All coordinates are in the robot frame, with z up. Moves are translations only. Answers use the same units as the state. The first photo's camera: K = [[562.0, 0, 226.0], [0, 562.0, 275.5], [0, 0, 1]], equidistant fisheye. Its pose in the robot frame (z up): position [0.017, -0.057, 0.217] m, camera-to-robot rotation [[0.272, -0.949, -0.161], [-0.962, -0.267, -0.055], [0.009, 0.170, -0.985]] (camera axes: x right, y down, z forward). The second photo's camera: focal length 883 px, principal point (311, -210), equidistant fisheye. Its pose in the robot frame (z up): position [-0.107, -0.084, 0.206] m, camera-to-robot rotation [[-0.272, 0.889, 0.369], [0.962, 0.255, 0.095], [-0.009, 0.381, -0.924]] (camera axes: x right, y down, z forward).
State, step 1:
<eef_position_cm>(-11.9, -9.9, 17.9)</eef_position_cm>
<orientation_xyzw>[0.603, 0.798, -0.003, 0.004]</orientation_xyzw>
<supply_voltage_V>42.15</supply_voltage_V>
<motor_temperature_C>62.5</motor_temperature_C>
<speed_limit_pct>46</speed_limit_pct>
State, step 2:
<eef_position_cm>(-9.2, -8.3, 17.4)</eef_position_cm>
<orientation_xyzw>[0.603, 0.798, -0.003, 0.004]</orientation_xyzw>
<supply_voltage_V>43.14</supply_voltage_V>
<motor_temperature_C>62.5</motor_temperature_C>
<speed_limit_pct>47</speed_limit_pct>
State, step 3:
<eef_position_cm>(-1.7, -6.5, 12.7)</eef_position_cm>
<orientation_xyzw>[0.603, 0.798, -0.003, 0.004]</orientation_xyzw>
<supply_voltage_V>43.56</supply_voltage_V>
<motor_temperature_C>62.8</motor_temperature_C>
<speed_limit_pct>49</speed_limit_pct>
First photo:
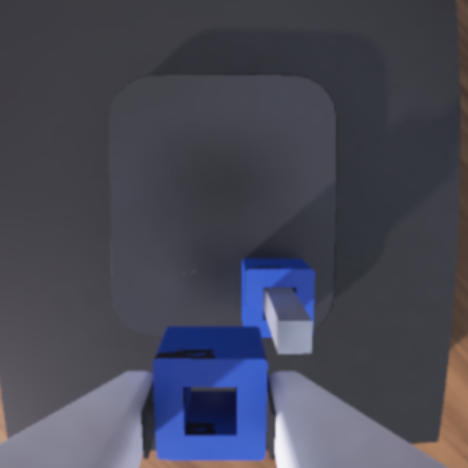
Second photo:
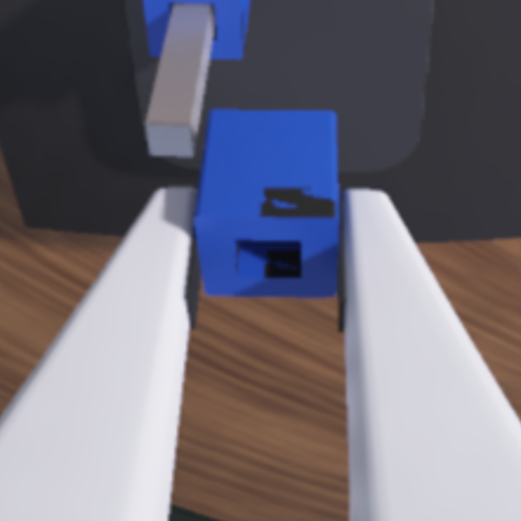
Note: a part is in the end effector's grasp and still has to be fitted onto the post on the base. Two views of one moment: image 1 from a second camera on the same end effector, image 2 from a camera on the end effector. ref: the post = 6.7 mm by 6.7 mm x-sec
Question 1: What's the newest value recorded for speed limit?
49%
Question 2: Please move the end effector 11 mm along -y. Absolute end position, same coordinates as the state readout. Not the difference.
(-1.7, -7.6, 12.7)
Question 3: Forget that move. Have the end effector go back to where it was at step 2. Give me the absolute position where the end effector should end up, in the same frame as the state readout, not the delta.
(-9.2, -8.3, 17.4)
